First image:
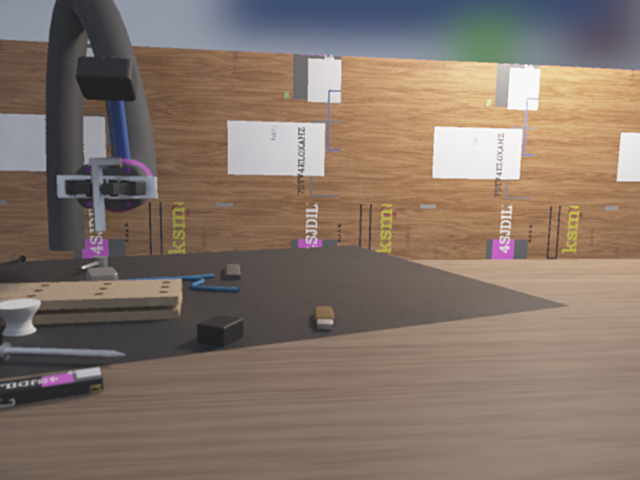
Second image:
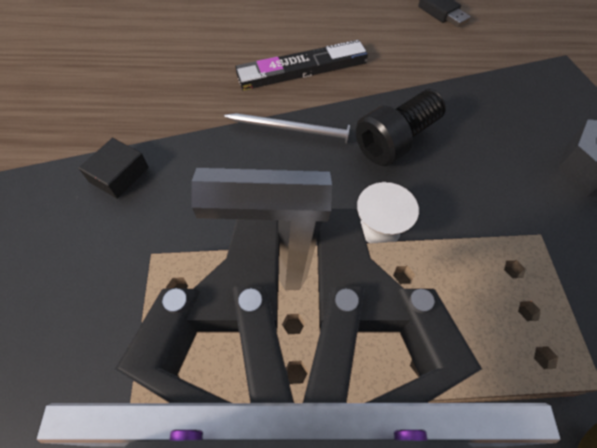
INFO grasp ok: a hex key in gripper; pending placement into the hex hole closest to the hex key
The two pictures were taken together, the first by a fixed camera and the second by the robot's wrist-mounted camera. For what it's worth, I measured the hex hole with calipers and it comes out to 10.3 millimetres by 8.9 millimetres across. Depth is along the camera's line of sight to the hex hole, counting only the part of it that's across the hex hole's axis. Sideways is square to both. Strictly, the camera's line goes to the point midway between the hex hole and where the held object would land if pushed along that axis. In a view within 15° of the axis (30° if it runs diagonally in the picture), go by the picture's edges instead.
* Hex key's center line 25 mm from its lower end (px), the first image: [98, 201]
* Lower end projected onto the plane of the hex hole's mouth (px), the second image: [293, 323]
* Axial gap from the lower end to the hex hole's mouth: 49.4 mm
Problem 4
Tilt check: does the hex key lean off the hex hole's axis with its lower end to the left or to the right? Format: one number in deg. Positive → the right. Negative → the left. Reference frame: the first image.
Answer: 1
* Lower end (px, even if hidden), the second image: [292, 278]
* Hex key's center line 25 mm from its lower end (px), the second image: [296, 252]
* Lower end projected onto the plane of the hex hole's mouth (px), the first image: [102, 288]
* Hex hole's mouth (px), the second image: [293, 323]
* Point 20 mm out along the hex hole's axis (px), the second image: [293, 308]
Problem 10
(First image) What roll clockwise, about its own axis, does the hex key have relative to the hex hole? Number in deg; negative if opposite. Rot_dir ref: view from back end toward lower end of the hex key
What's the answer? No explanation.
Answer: 3
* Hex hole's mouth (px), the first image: [102, 288]
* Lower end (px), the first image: [99, 231]
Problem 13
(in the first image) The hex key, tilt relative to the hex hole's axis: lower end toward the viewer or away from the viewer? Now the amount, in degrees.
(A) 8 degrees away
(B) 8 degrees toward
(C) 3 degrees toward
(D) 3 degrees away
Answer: B
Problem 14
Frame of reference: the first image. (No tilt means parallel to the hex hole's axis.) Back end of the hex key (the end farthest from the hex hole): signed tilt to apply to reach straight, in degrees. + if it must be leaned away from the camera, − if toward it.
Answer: -8°
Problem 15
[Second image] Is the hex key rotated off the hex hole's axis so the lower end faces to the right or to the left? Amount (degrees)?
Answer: 3 degrees left
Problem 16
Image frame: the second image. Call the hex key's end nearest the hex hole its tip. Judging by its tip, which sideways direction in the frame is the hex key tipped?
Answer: Left
